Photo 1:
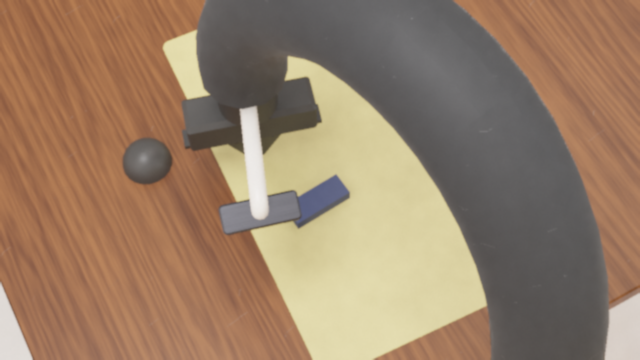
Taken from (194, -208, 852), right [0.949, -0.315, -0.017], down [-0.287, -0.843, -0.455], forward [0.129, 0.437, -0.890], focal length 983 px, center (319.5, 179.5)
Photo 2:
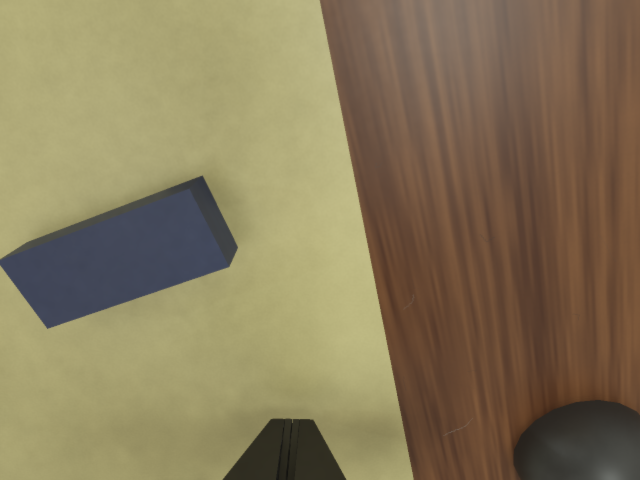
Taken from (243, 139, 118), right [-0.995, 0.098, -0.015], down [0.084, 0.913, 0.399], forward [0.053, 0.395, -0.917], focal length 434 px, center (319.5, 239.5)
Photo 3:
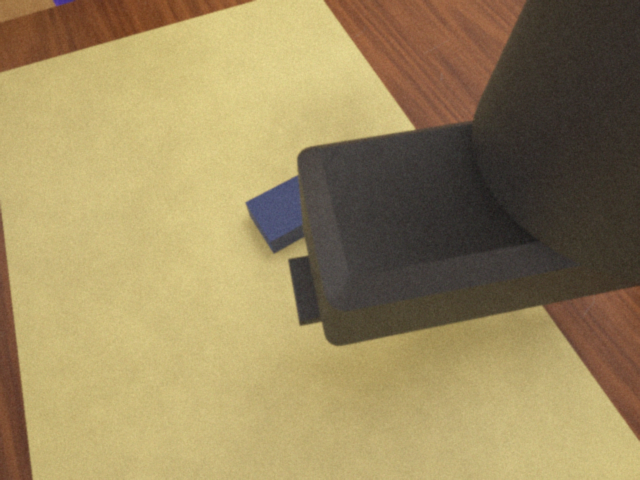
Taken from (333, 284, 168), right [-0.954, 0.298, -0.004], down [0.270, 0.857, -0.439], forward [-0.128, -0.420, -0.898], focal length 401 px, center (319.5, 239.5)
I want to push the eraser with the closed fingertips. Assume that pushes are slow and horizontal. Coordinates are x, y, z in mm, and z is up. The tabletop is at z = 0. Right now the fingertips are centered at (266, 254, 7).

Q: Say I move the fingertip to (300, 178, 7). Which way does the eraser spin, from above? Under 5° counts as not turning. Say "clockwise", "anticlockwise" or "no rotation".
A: anticlockwise
